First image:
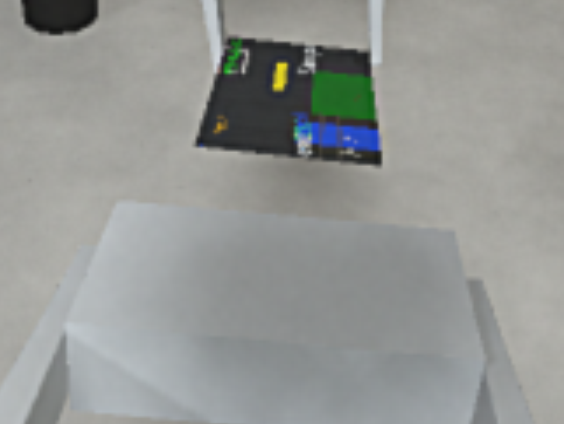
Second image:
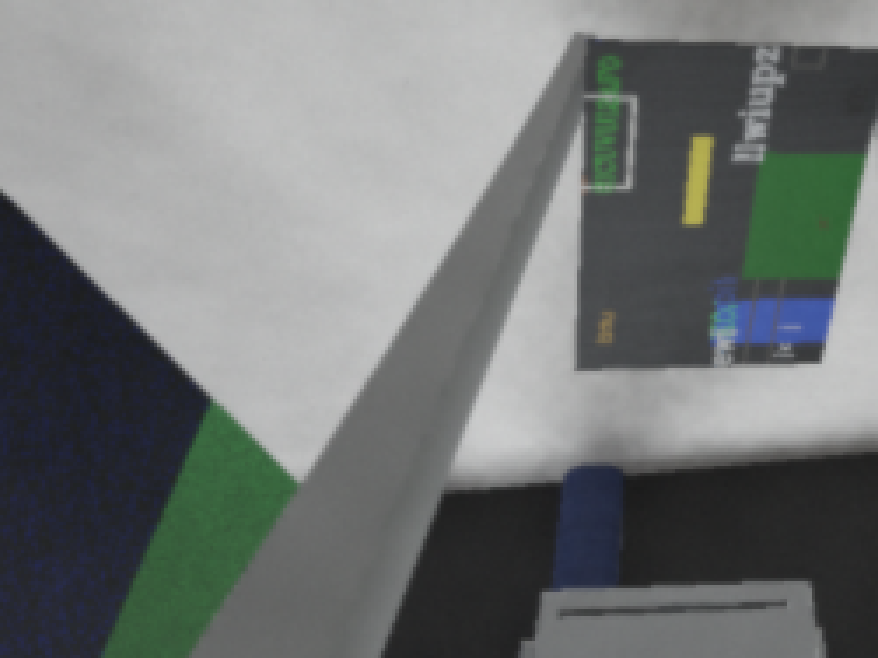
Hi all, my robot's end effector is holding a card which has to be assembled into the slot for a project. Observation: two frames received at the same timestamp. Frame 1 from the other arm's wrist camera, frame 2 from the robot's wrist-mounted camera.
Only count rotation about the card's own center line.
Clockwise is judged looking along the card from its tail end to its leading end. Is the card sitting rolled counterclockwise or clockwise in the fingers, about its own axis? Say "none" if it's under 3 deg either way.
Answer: counterclockwise

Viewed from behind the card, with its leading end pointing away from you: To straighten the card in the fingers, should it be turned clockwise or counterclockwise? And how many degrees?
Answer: 10 deg clockwise
